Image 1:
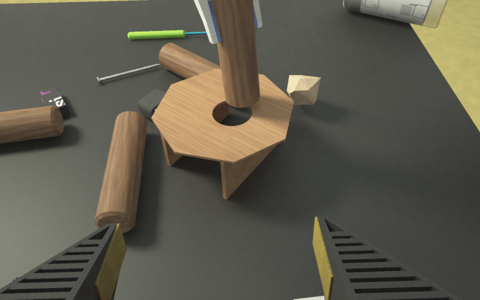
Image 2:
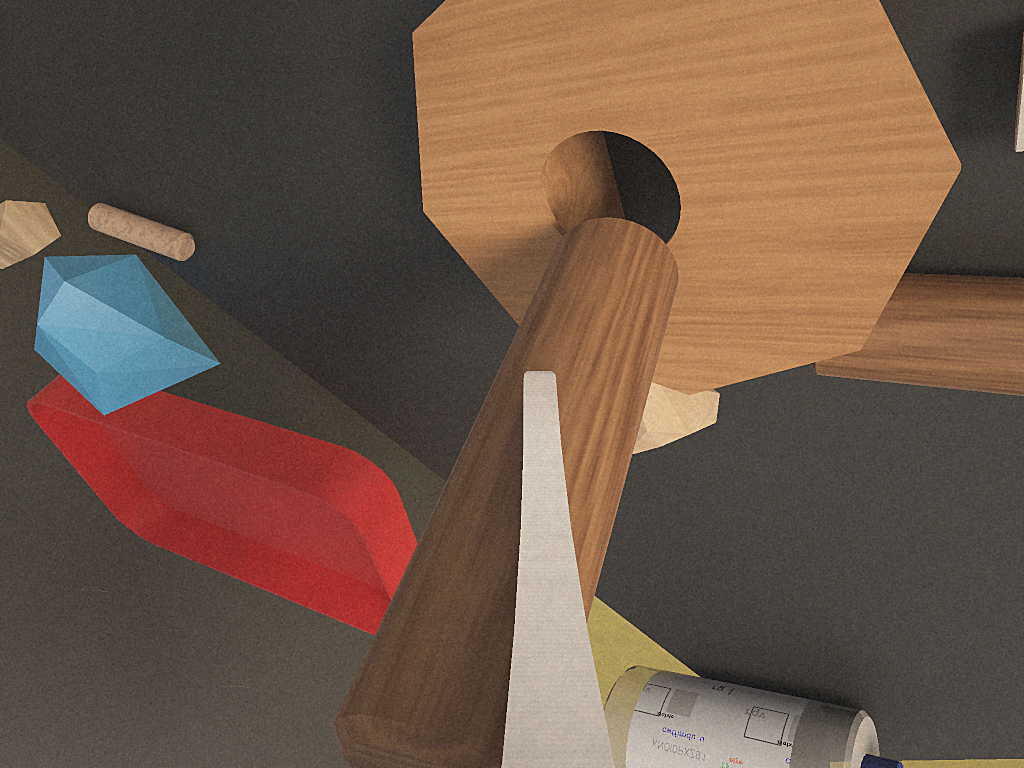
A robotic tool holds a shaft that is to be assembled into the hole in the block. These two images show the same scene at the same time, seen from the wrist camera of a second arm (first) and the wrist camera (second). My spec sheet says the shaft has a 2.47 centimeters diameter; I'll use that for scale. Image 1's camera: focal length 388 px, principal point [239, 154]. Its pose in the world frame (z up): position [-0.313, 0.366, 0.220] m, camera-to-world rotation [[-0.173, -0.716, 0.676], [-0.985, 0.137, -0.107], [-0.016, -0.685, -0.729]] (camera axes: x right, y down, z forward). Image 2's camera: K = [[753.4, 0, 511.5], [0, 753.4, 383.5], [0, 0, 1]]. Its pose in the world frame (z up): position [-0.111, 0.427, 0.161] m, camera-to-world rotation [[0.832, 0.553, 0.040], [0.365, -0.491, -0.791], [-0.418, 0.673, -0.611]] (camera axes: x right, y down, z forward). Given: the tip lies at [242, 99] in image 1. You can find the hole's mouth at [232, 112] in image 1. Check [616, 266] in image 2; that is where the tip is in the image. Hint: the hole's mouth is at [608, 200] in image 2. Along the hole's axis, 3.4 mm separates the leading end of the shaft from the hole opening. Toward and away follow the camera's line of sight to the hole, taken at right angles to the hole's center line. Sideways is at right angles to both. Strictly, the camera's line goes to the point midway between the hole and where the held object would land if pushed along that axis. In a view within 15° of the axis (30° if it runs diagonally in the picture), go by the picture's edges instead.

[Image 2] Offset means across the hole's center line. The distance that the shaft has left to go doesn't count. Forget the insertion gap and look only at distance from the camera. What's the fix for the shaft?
Move it toward the camera.
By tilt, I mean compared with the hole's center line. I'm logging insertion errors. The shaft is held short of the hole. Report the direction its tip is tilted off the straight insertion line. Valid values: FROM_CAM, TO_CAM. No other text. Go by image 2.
FROM_CAM
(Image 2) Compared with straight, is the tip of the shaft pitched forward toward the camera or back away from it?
The tip is pitched back away from the camera.
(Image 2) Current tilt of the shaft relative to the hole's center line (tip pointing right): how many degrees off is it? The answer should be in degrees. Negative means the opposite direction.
-6
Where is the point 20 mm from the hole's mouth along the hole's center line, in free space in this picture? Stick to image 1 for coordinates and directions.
[231, 89]
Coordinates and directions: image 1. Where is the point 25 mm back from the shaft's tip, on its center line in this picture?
[239, 68]
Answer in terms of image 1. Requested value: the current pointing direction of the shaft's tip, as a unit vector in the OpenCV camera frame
[0.10, 0.74, 0.66]
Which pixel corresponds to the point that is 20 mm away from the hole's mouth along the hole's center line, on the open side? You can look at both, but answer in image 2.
[568, 261]
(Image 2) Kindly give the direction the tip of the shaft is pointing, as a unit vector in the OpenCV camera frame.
[0.31, -0.69, 0.65]
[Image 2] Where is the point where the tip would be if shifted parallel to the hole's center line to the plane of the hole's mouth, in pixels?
[622, 256]
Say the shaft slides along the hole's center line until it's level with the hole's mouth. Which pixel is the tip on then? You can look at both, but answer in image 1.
[242, 103]
